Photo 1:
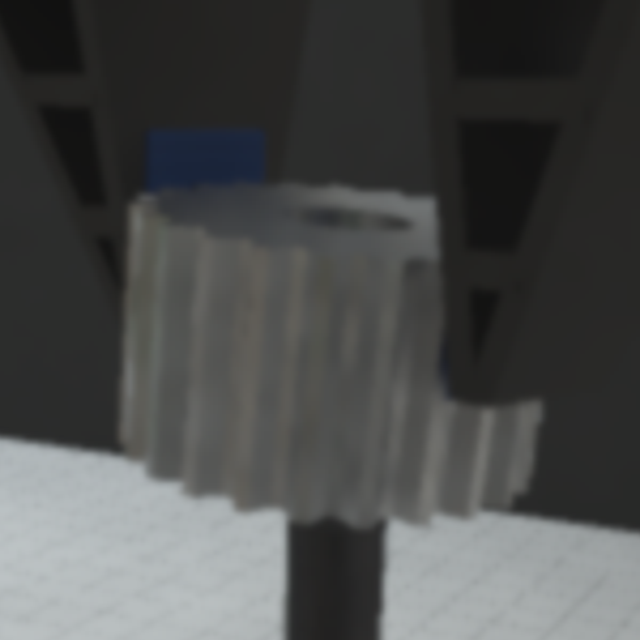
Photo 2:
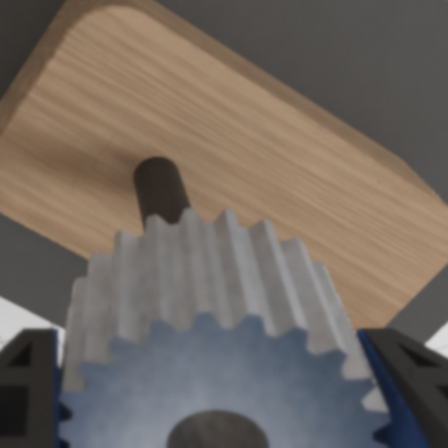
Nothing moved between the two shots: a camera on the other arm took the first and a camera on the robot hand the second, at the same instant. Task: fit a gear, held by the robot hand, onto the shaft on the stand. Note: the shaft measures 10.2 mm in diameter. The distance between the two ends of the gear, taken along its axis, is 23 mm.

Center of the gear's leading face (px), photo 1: [324, 453]
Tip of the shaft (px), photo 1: [337, 518]
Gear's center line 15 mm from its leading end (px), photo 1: [340, 303]
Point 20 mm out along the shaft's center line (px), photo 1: [345, 321]
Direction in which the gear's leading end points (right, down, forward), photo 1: [-0.08, 0.92, 0.38]
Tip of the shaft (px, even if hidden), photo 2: [192, 306]
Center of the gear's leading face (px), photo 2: [201, 325]
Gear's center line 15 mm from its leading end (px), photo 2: [210, 399]
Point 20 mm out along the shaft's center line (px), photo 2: [218, 401]
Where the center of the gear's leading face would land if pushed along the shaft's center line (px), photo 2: [192, 295]
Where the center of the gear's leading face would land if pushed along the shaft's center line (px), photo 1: [322, 522]

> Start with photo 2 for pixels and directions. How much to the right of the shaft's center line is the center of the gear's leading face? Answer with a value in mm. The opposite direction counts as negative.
0.6

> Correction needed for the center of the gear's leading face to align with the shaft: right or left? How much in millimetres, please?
Left, 0.6 mm

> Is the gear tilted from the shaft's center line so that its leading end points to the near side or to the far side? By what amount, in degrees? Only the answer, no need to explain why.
Far side, 3°

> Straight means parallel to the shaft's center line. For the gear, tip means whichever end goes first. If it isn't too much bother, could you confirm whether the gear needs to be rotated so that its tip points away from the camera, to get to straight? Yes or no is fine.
No

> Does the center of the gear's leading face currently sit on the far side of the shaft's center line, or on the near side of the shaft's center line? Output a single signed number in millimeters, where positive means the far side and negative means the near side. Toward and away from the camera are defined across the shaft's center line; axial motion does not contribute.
-2.1

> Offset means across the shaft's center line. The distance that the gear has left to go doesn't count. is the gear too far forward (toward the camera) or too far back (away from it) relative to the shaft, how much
too far forward, 2.1 mm

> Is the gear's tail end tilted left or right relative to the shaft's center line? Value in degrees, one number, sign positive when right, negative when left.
-6

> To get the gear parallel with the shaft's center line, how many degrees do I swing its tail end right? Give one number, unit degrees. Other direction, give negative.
6

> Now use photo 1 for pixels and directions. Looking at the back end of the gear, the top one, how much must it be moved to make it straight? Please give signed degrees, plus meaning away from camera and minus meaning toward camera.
+5°

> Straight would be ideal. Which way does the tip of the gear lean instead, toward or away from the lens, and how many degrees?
Away from the lens, 5°
